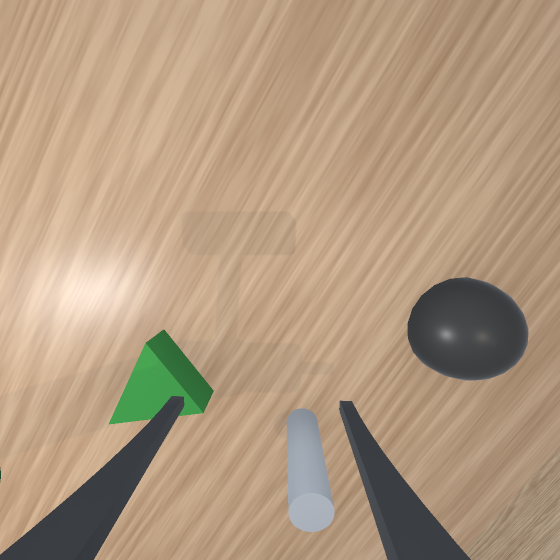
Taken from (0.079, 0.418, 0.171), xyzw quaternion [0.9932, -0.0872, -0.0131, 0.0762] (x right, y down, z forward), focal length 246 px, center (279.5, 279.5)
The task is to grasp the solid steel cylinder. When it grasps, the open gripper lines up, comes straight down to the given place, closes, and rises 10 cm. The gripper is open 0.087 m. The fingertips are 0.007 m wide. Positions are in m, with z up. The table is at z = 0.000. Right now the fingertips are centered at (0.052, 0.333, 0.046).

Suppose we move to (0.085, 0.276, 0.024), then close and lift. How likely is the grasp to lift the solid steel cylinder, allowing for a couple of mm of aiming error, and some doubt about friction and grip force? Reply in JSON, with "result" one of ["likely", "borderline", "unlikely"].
{"result": "likely"}
